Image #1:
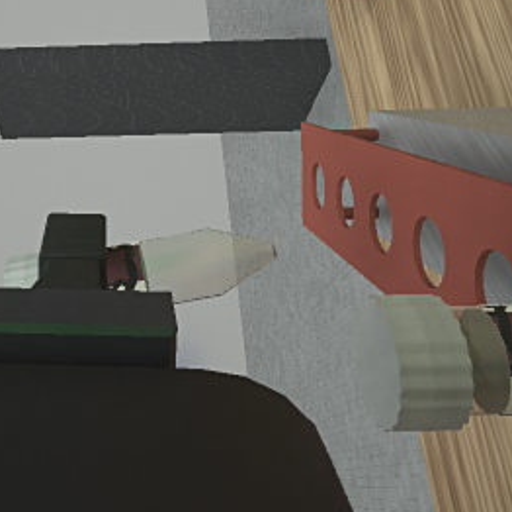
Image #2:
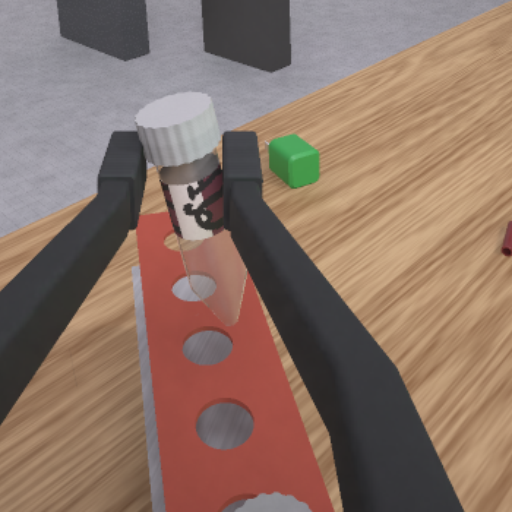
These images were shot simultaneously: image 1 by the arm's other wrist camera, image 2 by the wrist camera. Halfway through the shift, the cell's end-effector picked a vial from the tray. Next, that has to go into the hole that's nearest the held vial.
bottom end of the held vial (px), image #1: [274, 250]
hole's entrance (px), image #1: [427, 251]
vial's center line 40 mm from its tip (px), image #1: [112, 280]
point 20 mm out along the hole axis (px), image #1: [346, 253]
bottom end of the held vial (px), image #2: [230, 320]
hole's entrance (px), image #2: [224, 422]
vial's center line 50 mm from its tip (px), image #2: [186, 160]
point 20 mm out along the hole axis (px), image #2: [221, 366]
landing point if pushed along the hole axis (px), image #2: [236, 434]
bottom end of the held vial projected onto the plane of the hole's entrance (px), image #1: [437, 246]

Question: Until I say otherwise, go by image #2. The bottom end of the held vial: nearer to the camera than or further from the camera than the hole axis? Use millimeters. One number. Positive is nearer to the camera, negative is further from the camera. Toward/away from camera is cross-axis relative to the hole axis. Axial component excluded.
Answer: 4

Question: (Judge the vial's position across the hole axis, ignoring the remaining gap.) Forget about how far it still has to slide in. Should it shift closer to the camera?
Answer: No

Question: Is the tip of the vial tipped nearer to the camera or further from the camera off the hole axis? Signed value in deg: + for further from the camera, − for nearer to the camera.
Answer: -1

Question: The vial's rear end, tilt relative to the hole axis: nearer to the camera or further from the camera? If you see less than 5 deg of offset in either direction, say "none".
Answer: none

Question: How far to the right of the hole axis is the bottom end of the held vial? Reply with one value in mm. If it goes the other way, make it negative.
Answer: 3

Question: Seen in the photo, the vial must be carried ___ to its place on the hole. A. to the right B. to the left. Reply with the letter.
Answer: B

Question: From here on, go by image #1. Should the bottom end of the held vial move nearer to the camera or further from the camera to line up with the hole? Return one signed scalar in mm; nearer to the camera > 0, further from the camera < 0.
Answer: -5

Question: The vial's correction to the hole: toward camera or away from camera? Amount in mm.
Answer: Away from camera, 5 mm.

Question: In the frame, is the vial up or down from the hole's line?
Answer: It's up from the line in the frame.

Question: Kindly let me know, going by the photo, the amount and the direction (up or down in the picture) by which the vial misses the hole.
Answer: Up, 1 mm
